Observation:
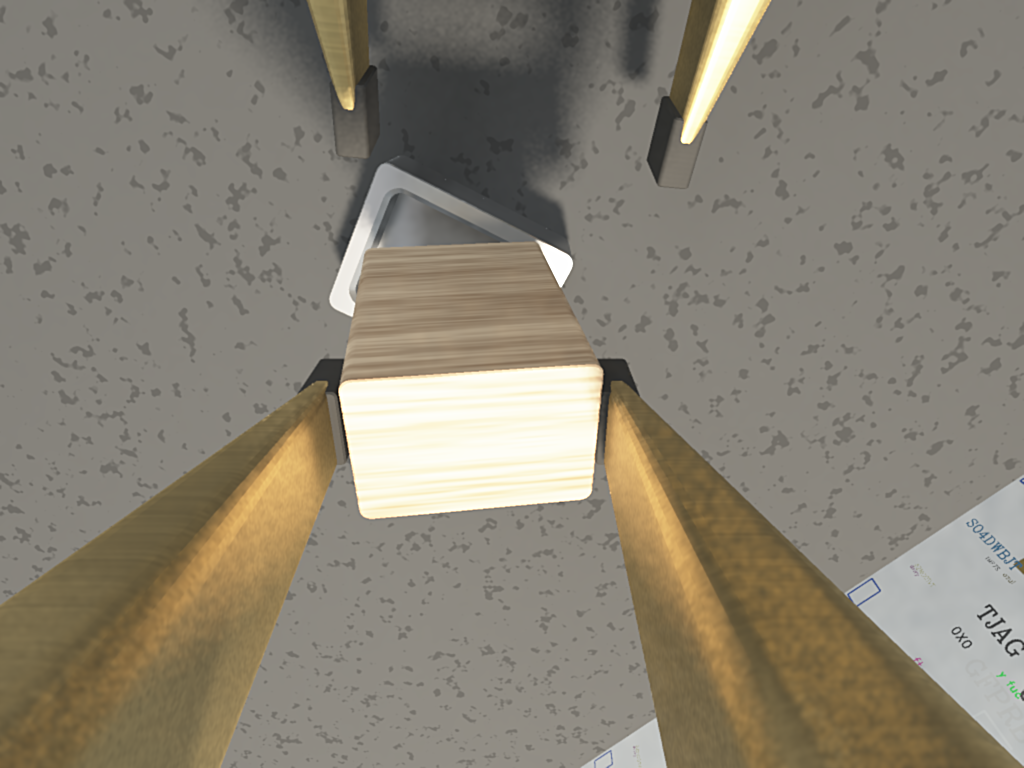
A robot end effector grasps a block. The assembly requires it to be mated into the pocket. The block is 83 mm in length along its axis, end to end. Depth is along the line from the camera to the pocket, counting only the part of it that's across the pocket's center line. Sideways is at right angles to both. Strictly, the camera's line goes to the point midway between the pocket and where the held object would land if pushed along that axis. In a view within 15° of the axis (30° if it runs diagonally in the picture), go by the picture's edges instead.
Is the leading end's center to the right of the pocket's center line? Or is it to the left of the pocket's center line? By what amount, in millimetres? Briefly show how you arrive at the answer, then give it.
Leading end at [456, 300], pocket at [448, 282]
Gap along the axis ≈ 17.6 mm
Pushed straight in, it lands at [461, 285]
Its miss has a component of 13.7 px to the right
Scale that way ≈ 2.68 px/mm
Offset = 13.7 / 2.68 = 5.1 mm
=> Right, 5.1 mm
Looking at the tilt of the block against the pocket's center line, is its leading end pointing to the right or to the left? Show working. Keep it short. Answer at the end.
Leading end at [456, 300]
50 mm back along its center line: [466, 374]
If it were straight, that would be at [434, 357]
The difference has a component of 36.3 px to the right
At about 3.58 px/mm, that's 36.3 / 3.58 = 10.1 mm
Its tail end leans asin(10.1 / 50) = 12° that way, so its leading end points to the left
=> Left
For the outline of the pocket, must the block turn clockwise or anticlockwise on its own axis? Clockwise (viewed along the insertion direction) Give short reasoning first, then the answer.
Across its leading end, its midline runs from [371, 305] to [537, 296]
Matched to the pocket, that would run from [376, 269] to [528, 329]
So it's rolled about 26° anticlockwise
=> Clockwise
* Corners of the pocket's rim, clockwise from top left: [392, 189], [549, 267], [497, 365], [350, 297]
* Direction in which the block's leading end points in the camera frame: [-0.14, -0.53, 0.83]
